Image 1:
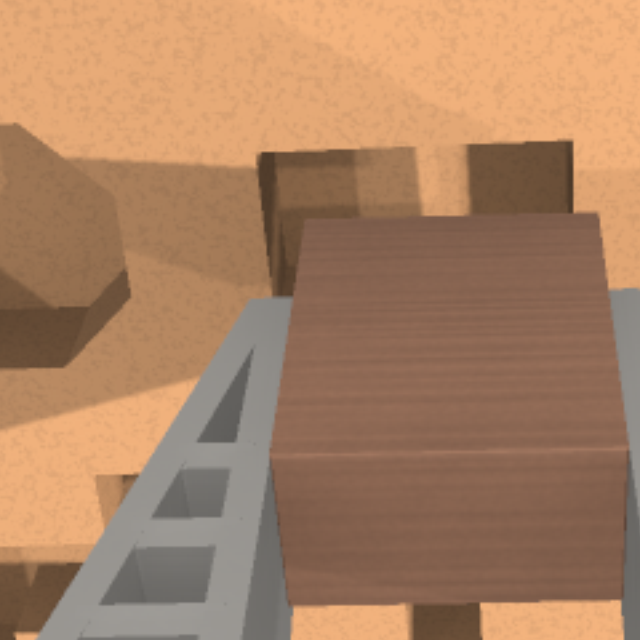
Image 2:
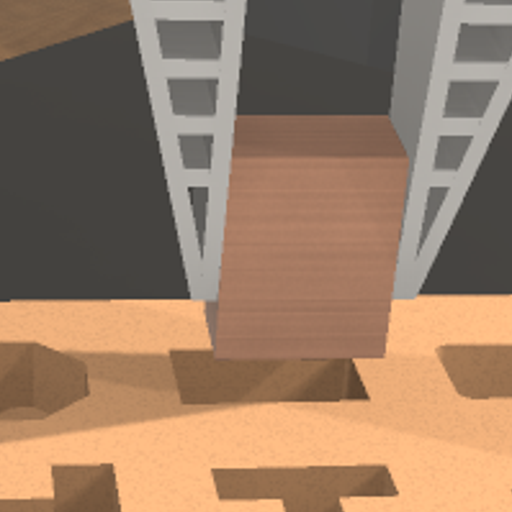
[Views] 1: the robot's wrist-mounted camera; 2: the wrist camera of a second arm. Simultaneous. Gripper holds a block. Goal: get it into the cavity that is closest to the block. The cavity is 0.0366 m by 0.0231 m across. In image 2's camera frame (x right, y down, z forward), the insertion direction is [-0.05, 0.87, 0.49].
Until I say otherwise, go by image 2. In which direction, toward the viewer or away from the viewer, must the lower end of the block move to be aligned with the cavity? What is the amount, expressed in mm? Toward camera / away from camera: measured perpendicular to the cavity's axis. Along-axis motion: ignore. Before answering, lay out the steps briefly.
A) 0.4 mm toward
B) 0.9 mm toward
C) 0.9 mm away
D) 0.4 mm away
Image 2: leading end at (292, 334), cavity at (267, 374)
Image 1: leading end at (454, 286), cavity at (419, 235)
Let g be the gap along the axis, d the offset away from image 2's camera, and s the offset to the right in image 2
s ≈ 4.3 mm
In image 2 it looks 8.1 mm out along the axis: 0.89 g + 0.46 d = 8.1
In image 1 it looks 5.6 mm out along the axis: 0.46 g - 0.88 d + 0.09 s = 5.6
Solving: g = 9.6 mm, d = -0.9 mm
Answer: C

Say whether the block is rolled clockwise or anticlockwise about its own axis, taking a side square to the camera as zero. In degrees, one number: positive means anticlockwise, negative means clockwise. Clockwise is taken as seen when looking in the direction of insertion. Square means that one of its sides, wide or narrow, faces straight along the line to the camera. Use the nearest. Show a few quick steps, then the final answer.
Across its leading end, its midline runs from (209, 335) to (375, 333)
Square to the camera, that would run from (208, 327) to (376, 342)
So it's rolled about 11° anticlockwise
Answer: 11

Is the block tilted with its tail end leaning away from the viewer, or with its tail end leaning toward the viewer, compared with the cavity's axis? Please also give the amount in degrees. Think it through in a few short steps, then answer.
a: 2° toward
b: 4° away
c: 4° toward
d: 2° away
If it were straight, the block would be seen about 64° from end-on
It's seen about 60° from end-on
Its tail end leans 64 - 60 = 4° toward the viewer, so its leading end points away from the viewer
Answer: c

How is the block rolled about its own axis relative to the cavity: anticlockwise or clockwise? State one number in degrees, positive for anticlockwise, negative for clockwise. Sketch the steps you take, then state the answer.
Across its leading end, its midline runs from (209, 335) to (375, 333)
Matched to the cavity, that would run from (209, 336) to (374, 333)
So it's rolled about 1° clockwise
Answer: -1

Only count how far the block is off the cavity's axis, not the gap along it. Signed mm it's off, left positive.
-4.3 mm
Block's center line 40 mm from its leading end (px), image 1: (452, 519)
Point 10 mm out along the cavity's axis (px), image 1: (417, 276)
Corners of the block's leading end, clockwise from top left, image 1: (305, 218), (598, 211), (595, 351), (318, 357)
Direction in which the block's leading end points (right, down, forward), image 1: [0.01, -0.58, 0.82]
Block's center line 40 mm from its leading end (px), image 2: (309, 144)
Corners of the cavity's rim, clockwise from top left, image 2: (168, 349), (347, 346), (370, 400), (181, 404)
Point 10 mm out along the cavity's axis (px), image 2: (270, 329)
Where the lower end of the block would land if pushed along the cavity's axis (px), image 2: (289, 378)
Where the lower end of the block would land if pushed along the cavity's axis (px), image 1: (454, 247)

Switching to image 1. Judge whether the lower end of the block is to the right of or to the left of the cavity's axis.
Right

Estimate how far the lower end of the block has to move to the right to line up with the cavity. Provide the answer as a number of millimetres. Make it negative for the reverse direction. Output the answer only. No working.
-4.2
